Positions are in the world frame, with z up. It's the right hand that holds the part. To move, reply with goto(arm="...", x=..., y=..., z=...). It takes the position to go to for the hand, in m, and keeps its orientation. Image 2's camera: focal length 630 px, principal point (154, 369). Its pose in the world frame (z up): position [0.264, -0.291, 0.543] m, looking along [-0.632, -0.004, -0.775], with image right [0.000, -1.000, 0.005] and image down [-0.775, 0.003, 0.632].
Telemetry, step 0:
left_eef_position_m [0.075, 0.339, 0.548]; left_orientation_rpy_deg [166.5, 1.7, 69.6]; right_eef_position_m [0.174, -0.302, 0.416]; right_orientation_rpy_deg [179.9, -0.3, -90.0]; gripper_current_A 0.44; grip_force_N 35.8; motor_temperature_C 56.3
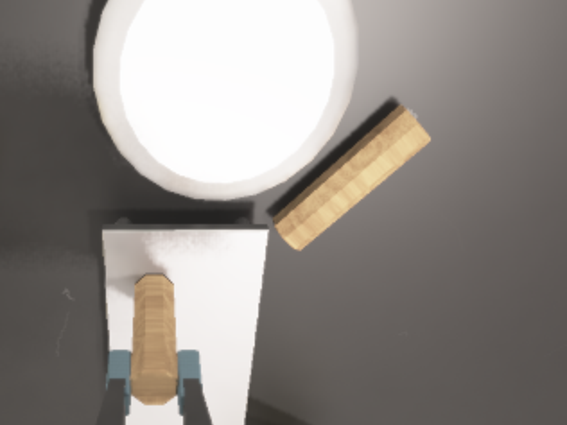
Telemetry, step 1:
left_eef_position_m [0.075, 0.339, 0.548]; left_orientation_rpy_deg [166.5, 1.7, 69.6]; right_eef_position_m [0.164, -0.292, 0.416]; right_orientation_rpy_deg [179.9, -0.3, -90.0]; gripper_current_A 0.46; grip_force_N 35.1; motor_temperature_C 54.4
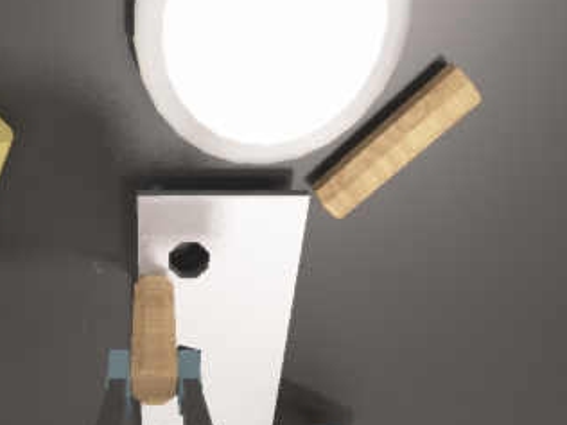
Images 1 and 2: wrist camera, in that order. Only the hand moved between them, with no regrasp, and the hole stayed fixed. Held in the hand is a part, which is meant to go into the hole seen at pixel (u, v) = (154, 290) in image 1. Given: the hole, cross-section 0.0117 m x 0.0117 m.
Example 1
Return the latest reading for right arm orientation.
[179.9, -0.3, -90.0]
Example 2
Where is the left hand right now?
[0.075, 0.339, 0.548]
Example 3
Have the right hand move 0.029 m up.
goto(arm="right", x=0.164, y=-0.292, z=0.445)
